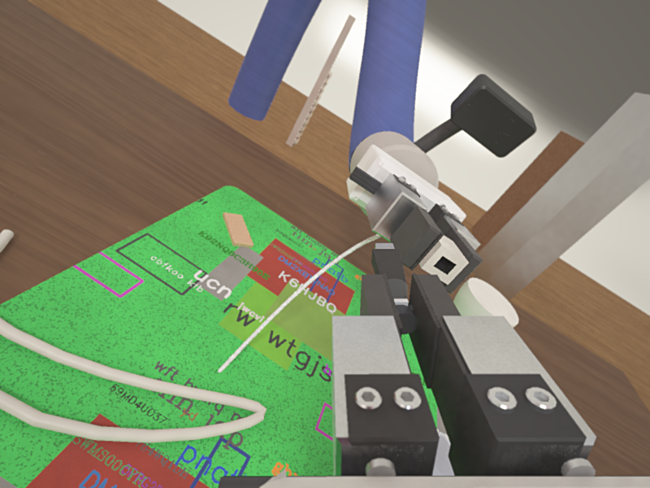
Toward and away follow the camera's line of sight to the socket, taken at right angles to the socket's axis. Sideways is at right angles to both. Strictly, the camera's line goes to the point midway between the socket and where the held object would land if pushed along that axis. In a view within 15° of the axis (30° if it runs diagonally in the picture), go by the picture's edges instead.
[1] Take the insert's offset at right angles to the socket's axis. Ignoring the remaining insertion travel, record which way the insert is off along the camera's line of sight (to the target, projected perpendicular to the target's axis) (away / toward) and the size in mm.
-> Toward, 21.9 mm
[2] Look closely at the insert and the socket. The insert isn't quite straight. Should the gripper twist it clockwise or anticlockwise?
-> clockwise
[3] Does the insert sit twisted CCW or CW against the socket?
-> It sits twisted 33° CCW.
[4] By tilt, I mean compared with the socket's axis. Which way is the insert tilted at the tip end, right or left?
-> Right
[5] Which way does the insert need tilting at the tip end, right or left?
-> Left
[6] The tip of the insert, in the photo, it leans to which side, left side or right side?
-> right
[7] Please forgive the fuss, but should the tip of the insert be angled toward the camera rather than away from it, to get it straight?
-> No
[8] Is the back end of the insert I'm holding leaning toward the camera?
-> No.
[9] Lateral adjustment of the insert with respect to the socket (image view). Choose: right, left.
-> Right
